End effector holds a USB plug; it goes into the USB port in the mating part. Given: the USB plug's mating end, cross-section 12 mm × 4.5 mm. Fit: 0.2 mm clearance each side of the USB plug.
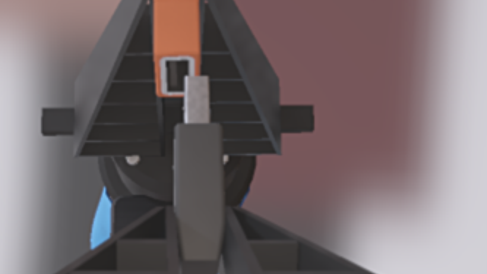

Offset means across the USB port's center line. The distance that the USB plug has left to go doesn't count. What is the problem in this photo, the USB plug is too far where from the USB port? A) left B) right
B

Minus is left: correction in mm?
-3.7 mm

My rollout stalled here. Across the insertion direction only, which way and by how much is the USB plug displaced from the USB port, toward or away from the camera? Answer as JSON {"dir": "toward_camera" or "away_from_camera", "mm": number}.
{"dir": "toward_camera", "mm": 5.9}

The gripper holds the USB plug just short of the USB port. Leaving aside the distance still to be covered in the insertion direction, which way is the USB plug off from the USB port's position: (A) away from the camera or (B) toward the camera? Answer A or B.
B

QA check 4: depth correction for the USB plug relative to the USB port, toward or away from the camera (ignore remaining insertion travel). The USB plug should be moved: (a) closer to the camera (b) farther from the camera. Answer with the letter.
b
